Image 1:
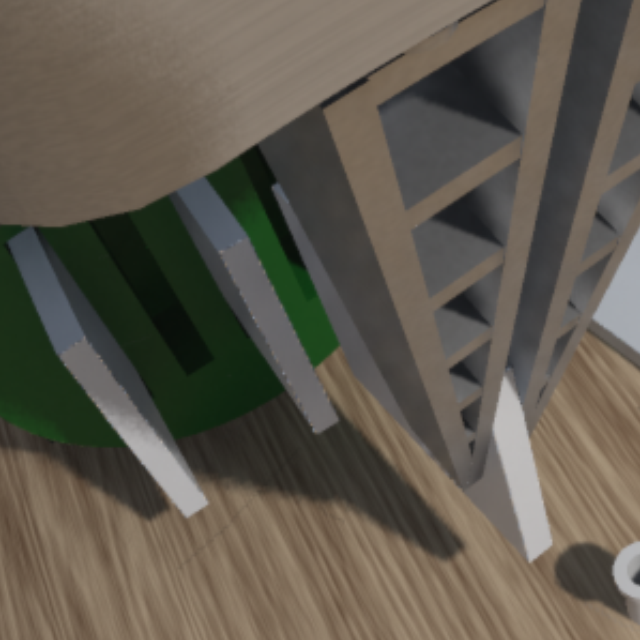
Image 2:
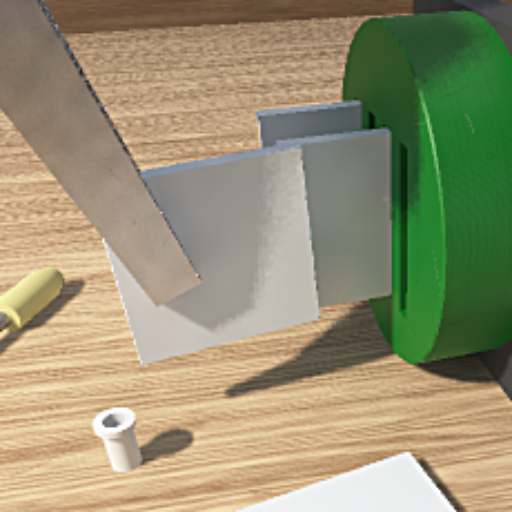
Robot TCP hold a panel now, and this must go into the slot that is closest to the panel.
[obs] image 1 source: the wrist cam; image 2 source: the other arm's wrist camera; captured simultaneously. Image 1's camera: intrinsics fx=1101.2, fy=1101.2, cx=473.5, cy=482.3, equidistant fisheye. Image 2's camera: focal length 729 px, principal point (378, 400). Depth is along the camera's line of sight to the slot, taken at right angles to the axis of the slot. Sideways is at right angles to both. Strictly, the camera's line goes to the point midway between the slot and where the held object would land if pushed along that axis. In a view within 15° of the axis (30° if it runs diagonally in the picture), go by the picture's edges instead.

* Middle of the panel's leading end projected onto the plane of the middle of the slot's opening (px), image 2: (400, 222)
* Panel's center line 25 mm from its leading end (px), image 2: (226, 255)
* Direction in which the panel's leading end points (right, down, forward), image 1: [-0.60, -0.64, 0.48]

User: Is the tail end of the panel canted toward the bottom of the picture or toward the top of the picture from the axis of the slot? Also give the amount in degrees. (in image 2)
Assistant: 4 degrees down

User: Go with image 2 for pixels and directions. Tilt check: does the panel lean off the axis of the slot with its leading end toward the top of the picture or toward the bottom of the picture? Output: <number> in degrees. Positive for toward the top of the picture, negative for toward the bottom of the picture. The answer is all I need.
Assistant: 4
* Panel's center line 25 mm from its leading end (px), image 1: (405, 359)
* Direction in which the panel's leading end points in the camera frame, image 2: [0.92, -0.27, 0.28]
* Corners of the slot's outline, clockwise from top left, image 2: (399, 140), (407, 148), (406, 321), (399, 310)
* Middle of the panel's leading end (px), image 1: (327, 281)
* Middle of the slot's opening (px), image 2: (403, 236)
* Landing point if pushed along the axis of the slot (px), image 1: (264, 201)
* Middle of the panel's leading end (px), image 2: (308, 236)
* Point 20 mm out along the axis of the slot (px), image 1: (324, 259)

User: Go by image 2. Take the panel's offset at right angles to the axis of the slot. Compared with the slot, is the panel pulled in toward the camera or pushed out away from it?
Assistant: Pushed out

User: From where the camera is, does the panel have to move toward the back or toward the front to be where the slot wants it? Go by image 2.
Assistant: front
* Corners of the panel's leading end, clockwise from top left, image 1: (270, 186), (298, 168), (374, 359), (353, 374)
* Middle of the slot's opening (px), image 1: (281, 205)

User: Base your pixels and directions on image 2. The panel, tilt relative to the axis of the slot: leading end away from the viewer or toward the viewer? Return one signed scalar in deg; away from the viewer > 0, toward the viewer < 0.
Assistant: 4

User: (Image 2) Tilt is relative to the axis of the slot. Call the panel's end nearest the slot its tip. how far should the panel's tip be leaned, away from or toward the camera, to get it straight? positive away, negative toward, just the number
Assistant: -4°
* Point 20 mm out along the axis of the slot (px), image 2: (340, 246)
